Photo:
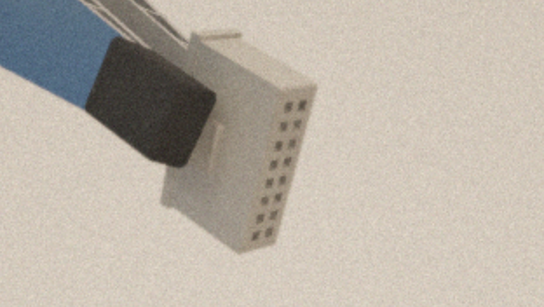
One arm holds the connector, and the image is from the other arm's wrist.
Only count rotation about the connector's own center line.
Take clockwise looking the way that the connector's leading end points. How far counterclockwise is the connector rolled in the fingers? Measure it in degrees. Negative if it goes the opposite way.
-18
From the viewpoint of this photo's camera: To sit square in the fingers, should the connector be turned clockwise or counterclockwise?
Clockwise
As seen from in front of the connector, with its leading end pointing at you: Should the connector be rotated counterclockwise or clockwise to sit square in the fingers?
Clockwise
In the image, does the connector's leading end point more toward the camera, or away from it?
Toward
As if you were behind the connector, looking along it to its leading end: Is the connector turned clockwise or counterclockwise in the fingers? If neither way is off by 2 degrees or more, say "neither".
Clockwise
